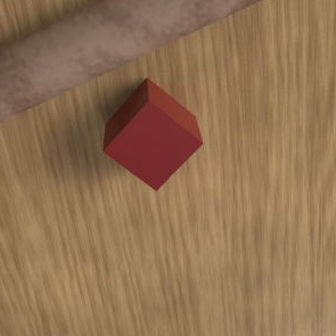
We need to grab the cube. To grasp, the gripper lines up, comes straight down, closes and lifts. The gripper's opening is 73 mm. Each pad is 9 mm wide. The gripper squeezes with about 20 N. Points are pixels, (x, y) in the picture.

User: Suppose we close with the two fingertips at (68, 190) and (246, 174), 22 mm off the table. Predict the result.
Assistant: It slips out as the fingers close.
